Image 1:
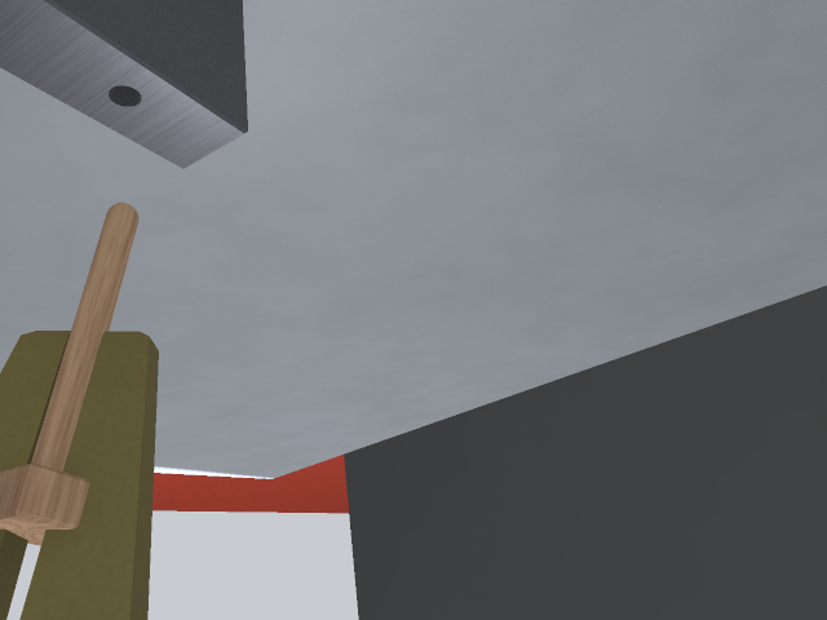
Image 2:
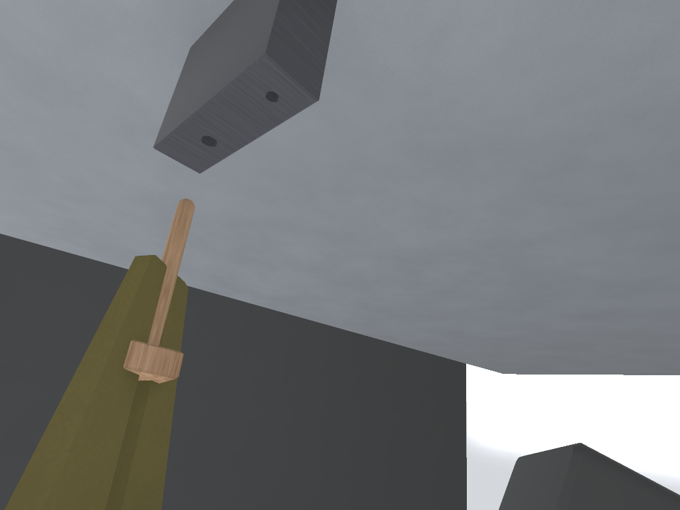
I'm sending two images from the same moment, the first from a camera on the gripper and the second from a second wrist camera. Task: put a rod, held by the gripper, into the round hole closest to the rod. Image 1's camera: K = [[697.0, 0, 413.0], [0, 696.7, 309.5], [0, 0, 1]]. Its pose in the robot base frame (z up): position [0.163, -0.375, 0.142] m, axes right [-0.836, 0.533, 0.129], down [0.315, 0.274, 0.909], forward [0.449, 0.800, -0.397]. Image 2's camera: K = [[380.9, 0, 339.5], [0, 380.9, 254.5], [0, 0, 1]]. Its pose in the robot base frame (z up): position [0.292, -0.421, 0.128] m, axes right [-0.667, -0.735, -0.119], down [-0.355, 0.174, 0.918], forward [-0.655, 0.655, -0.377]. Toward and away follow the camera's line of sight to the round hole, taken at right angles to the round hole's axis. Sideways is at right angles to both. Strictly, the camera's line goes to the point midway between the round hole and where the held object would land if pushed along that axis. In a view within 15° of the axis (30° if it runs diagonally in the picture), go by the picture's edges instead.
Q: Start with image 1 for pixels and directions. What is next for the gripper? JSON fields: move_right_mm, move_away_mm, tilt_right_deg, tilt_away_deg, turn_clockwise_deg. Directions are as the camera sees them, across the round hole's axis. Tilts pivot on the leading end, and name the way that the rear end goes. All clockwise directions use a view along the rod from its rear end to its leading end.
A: {"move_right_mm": -0.9, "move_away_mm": -1.1, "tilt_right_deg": 10, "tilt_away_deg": 4, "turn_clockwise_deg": 0}
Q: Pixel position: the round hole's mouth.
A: (125, 96)
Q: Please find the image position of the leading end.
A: (125, 206)
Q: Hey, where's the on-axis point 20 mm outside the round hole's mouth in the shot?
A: (120, 189)
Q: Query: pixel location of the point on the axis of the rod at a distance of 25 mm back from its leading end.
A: (89, 335)
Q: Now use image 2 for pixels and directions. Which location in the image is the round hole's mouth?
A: (209, 141)
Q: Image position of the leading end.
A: (187, 200)
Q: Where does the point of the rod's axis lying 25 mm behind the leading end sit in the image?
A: (168, 270)
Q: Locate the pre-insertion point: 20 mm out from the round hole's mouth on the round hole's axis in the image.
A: (193, 192)
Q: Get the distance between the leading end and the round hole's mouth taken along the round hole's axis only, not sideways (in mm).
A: 22.6
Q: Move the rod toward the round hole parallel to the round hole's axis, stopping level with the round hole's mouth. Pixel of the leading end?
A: (206, 142)
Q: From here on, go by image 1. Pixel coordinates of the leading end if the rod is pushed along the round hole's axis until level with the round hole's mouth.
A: (130, 101)
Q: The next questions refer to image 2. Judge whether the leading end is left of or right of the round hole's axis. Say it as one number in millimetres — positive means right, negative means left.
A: -0.9
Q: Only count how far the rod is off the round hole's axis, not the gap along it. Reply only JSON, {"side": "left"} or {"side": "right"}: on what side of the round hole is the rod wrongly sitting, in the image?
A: {"side": "left"}
